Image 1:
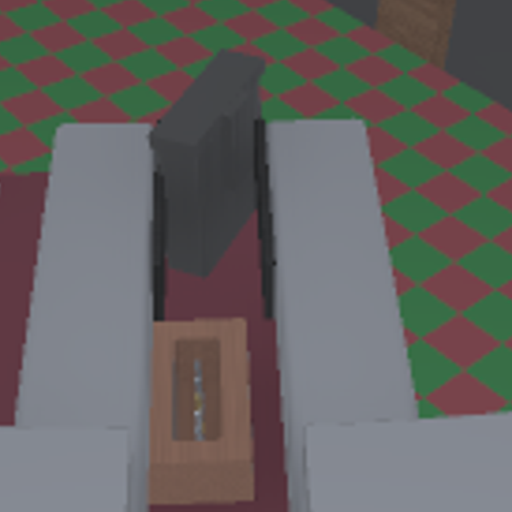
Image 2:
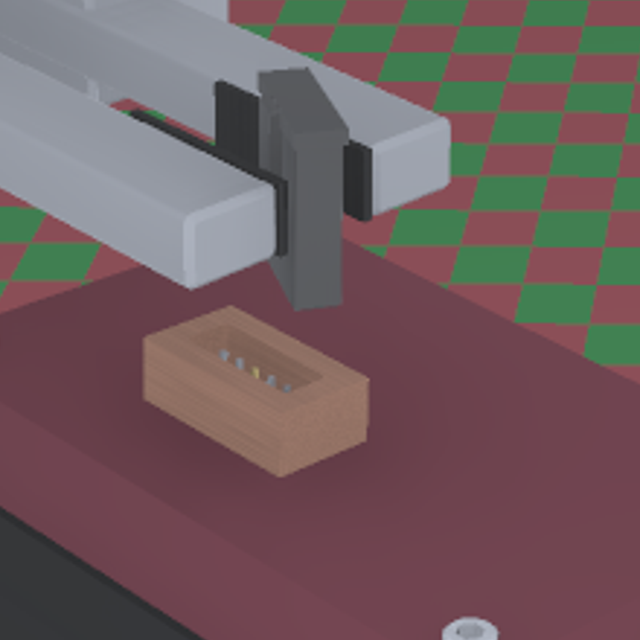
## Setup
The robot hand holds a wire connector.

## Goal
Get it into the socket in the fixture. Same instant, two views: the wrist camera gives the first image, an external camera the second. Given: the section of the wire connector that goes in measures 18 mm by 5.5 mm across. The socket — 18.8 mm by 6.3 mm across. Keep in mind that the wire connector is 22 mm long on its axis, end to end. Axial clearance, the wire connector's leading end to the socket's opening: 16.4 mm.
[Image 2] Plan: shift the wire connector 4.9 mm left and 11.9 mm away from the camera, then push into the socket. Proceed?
Not yet. Turn the wire connector 27° counterclockwise, as seen from its tail end. Then make that move, and push it straight in.
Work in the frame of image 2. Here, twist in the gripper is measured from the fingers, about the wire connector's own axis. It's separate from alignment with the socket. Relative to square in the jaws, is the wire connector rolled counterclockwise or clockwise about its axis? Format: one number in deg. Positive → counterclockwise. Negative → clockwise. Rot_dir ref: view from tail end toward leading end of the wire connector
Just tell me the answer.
-27
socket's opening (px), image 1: (196, 387)
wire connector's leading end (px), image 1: (218, 231)
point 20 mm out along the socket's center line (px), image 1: (186, 275)
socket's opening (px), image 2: (255, 357)
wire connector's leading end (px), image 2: (299, 276)
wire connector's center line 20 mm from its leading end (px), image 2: (301, 114)
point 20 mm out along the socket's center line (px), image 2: (258, 204)
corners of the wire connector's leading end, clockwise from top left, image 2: (259, 247), (305, 242), (342, 306), (293, 312)
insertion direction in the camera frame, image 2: [-0.08, 0.95, 0.29]
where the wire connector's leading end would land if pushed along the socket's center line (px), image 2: (296, 404)
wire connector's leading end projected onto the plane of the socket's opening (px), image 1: (224, 321)
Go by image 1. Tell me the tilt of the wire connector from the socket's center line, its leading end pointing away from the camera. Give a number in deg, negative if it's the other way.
1
